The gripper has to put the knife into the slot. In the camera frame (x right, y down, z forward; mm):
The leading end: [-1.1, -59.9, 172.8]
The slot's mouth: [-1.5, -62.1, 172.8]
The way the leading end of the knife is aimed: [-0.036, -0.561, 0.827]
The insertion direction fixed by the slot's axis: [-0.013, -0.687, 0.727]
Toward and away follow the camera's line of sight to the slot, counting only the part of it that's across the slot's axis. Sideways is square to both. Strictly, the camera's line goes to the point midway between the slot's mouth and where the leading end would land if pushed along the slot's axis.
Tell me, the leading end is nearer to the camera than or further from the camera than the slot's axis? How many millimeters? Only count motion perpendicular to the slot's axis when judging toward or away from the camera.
further, 1.7 mm

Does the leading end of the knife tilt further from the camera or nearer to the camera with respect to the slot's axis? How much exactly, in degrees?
further, 9°

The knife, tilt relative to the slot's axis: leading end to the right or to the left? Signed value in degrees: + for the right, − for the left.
-1

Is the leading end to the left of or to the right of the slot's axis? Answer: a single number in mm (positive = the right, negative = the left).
0.4
